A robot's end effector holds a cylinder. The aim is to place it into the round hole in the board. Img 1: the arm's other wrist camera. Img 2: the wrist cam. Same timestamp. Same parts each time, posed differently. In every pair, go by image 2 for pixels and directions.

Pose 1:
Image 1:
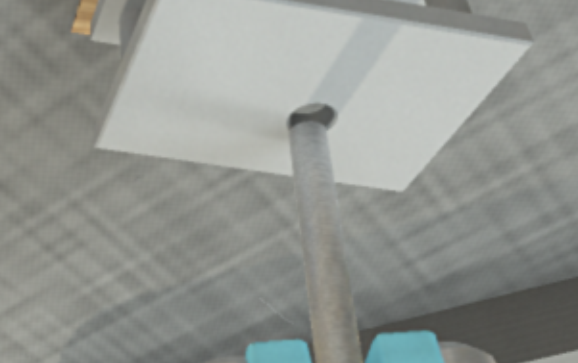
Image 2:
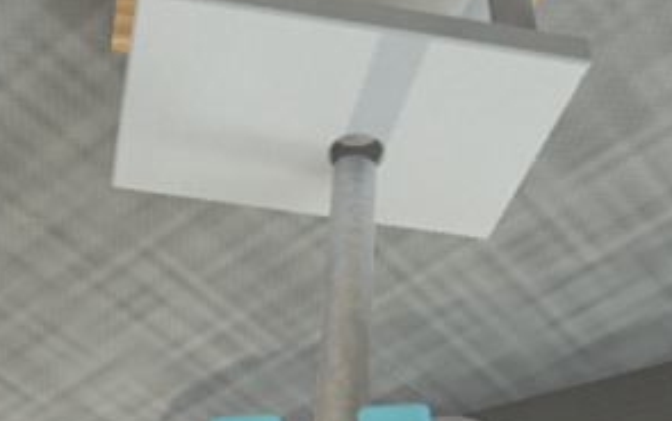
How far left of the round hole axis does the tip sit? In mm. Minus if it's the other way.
0

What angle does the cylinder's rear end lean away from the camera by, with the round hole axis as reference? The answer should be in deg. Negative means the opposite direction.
-2

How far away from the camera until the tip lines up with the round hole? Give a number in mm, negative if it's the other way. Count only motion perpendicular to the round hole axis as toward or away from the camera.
-3

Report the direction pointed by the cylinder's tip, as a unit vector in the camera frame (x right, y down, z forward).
[0.09, -0.77, 0.63]

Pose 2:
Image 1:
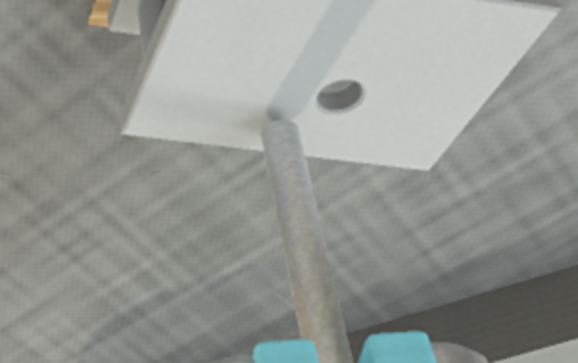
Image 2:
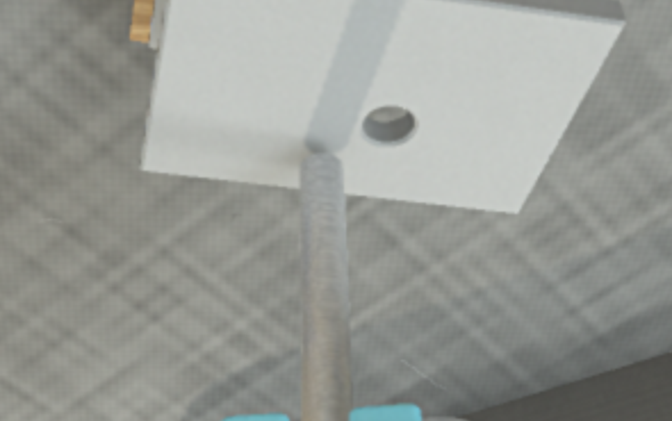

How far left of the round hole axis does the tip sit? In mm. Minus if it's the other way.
8

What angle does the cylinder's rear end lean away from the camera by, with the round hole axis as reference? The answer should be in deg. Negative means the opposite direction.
0

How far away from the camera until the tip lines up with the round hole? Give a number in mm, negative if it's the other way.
-4

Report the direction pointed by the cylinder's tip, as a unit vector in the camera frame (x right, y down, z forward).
[0.01, -0.78, 0.62]

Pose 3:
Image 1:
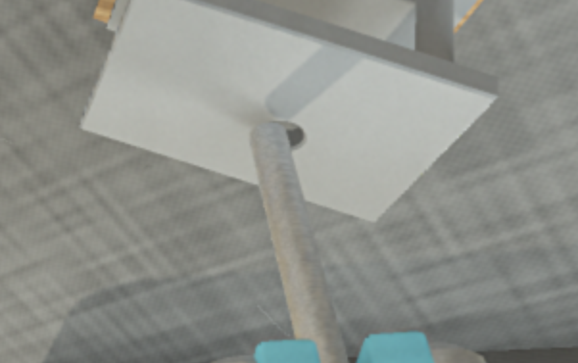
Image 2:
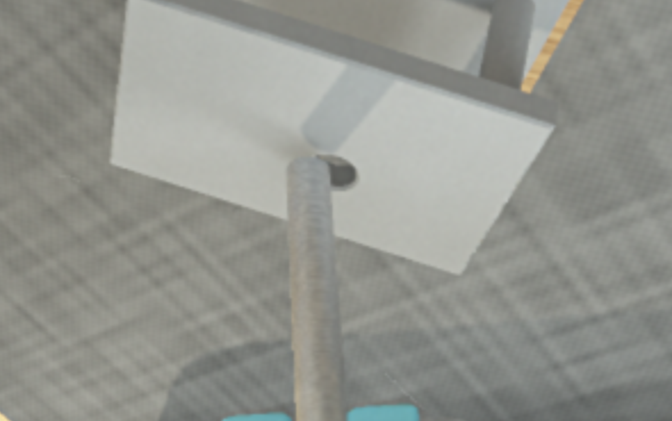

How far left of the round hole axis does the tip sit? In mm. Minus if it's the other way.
3

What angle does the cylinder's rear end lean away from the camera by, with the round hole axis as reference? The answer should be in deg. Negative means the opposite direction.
-6

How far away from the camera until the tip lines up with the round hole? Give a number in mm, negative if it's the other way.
2

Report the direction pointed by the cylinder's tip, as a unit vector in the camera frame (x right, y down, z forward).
[-0.02, -0.77, 0.63]

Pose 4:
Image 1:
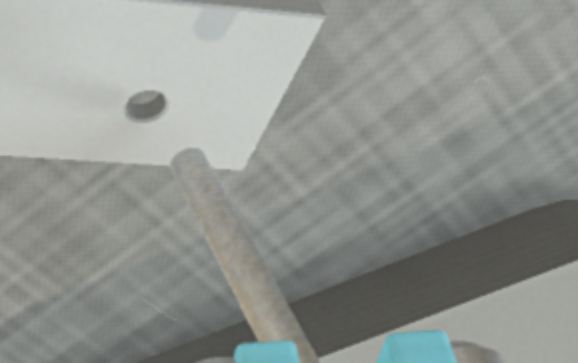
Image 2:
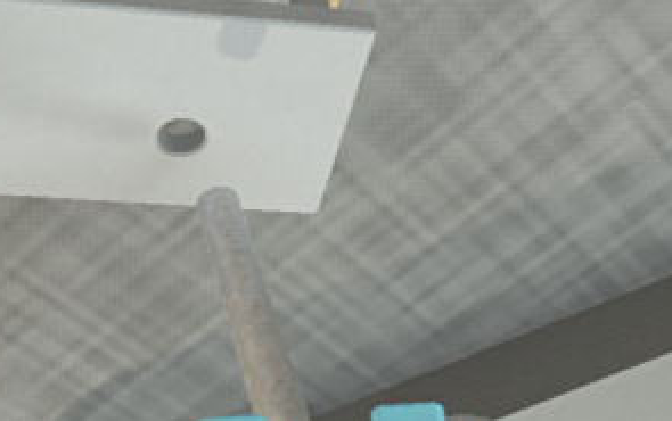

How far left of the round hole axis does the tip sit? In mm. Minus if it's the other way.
-4

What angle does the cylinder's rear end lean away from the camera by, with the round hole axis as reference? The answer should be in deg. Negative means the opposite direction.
-4

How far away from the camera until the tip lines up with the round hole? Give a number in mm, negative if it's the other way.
0

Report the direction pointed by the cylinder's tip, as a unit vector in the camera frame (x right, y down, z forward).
[-0.23, -0.68, 0.69]

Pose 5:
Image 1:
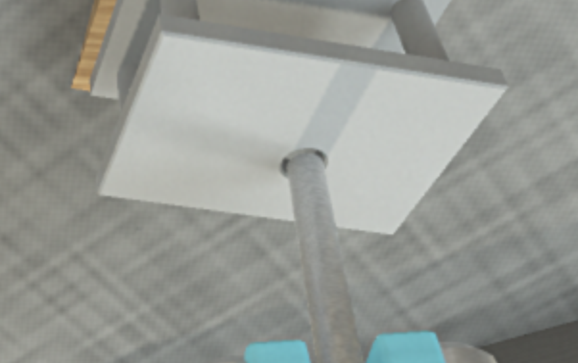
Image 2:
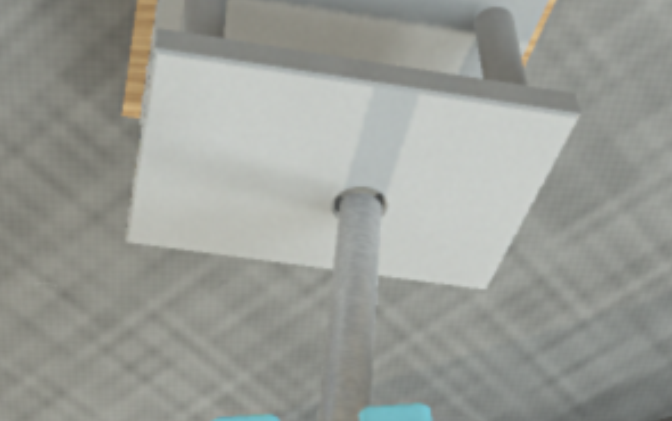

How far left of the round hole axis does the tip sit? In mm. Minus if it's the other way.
0

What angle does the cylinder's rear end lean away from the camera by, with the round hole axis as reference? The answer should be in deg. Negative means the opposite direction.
-8

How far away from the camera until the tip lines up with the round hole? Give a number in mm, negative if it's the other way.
0

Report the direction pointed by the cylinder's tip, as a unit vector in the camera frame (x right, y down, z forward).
[0.12, -0.65, 0.75]

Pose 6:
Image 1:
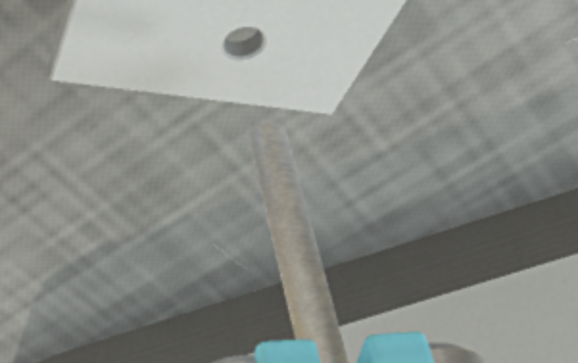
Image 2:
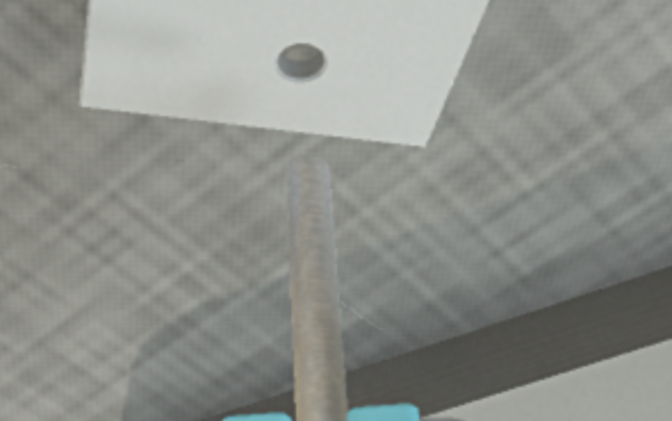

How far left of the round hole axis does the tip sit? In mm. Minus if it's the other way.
0

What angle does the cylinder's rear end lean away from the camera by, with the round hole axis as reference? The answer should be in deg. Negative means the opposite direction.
0

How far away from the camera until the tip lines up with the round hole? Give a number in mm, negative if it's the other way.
0

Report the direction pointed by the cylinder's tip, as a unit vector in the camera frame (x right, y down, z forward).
[-0.02, -0.77, 0.63]
